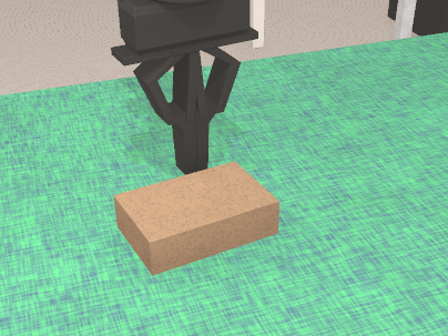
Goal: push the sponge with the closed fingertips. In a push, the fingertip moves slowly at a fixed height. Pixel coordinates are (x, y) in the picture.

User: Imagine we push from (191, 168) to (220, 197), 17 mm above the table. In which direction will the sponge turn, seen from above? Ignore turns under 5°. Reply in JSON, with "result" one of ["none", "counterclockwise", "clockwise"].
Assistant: {"result": "clockwise"}
